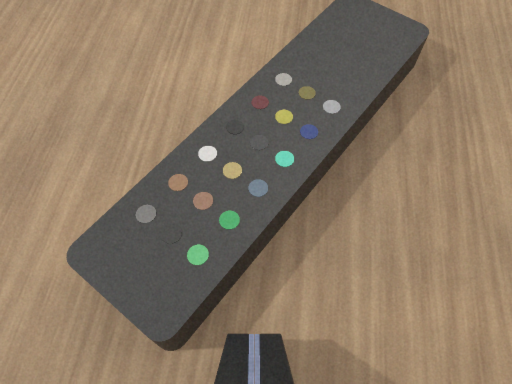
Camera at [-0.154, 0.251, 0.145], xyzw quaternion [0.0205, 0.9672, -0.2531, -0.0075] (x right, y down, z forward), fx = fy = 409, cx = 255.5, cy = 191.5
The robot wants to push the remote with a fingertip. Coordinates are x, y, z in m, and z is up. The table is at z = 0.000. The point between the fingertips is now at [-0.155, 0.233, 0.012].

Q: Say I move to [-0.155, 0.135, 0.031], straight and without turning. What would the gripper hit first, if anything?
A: The remote

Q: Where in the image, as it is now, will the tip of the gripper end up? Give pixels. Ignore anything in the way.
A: [243, 73]

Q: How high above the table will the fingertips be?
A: 0.031 m
